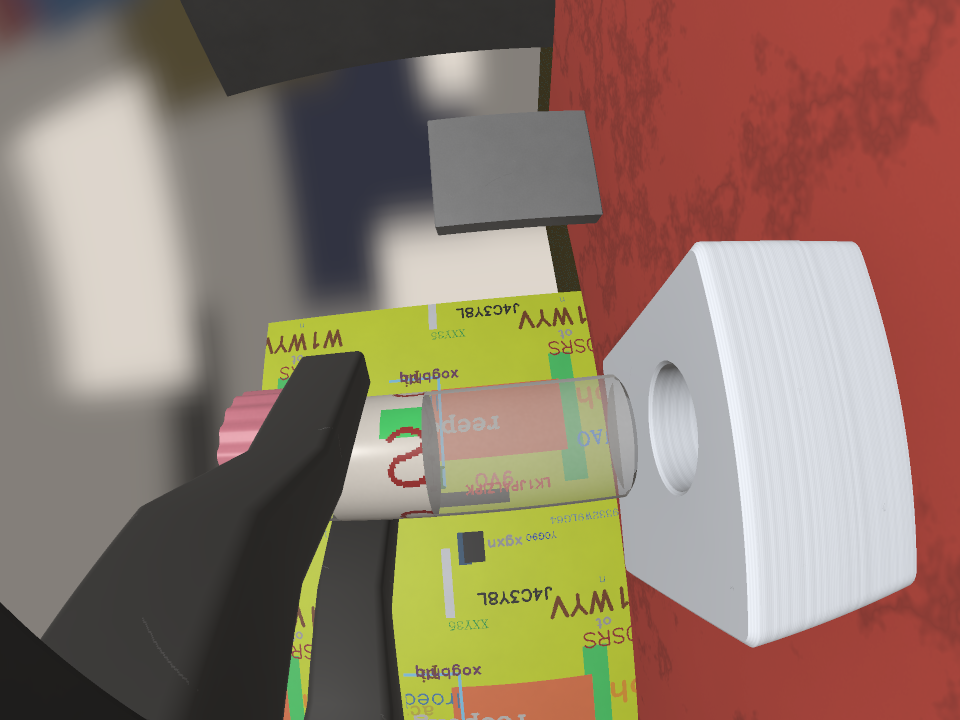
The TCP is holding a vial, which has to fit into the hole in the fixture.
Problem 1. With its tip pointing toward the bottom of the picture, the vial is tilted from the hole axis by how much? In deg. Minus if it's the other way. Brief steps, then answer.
Tip at [621, 435]
50 mm back along its center line: [369, 458]
If it were straight, that would be at [369, 458]
The difference has a component of 0.1 px toward the top of the picture
At about 5.02 px/mm, that's 0.1 / 5.02 = 0.0 mm
Its rear end leans asin(0.0 / 50) = 0° that way
Answer: 0
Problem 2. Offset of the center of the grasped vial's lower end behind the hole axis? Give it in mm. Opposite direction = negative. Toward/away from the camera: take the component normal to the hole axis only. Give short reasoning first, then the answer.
Tip at [621, 435], hole at [670, 428]
Gap along the axis ≈ 10.6 mm
Pushed straight in, it lands at [670, 428]
Its miss has a component of 0.1 px toward the viewer
Scale that way ≈ 1.71 px/mm
Offset = 0.1 / 1.71 = 0.1 mm
Answer: -0.1
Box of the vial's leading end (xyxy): [607, 380, 637, 489]
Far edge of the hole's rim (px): [650, 431]
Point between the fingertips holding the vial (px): [354, 436]
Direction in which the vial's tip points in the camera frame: [1.00, -0.09, -0.01]
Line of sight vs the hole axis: 69°
